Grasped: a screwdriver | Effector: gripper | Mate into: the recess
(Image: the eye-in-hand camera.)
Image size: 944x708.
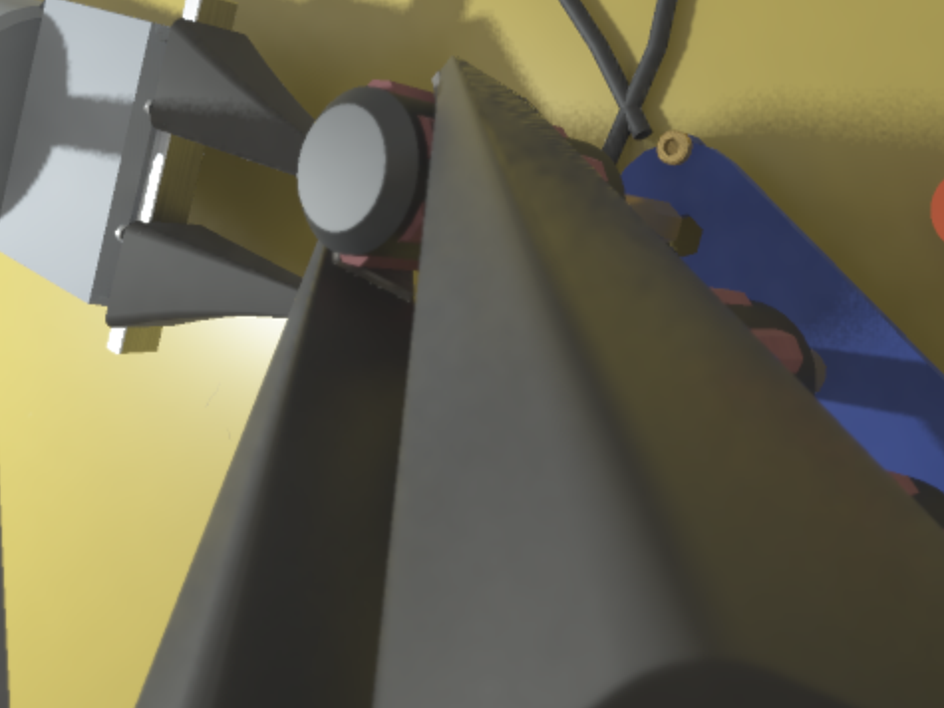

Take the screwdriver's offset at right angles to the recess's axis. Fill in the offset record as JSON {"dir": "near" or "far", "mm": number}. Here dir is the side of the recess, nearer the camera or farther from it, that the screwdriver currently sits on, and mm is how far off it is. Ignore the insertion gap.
{"dir": "far", "mm": 3}
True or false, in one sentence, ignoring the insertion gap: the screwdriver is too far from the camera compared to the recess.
True, it is too far from the camera.
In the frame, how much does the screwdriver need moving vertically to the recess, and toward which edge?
2 mm, toward the bottom edge
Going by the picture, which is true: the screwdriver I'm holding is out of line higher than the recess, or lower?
higher
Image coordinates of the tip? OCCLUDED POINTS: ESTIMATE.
[663, 224]
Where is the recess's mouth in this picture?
[681, 236]
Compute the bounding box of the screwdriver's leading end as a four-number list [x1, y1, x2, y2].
[647, 206, 680, 242]
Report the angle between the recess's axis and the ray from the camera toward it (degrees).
29 deg
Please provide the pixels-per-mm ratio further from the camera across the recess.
4.8
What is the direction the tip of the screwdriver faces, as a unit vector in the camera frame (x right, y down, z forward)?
[0.70, 0.12, 0.70]
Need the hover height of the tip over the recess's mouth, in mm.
1 mm
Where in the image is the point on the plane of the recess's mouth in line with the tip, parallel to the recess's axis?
[667, 224]
